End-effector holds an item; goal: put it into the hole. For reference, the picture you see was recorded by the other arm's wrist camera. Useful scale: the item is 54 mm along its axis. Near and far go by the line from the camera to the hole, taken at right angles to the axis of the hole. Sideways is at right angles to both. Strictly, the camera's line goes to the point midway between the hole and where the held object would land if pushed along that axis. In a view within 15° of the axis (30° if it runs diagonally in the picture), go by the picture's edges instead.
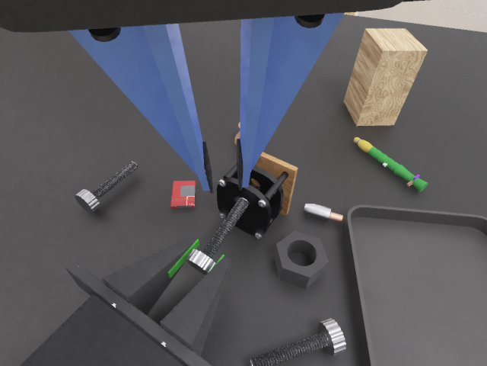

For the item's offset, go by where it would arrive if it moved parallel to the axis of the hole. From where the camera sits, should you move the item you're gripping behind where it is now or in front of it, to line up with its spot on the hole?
Behind
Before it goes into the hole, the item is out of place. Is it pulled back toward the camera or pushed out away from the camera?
Pulled back
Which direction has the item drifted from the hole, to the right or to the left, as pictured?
It has drifted to the right.
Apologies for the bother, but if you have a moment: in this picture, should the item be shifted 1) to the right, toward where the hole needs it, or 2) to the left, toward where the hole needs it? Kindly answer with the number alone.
2
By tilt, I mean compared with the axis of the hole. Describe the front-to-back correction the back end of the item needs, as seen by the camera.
Leaning toward the camera
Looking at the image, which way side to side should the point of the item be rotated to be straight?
Right
